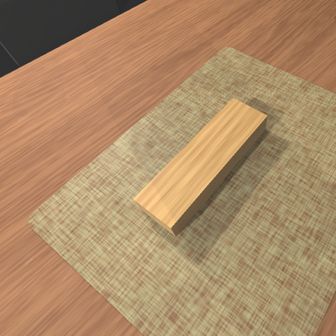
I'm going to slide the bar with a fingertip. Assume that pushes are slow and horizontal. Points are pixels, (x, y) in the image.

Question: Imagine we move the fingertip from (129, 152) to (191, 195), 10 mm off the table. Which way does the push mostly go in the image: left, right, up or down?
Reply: right

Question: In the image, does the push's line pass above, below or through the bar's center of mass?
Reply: Below it

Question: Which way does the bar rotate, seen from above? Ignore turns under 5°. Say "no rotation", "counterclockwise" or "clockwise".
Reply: counterclockwise
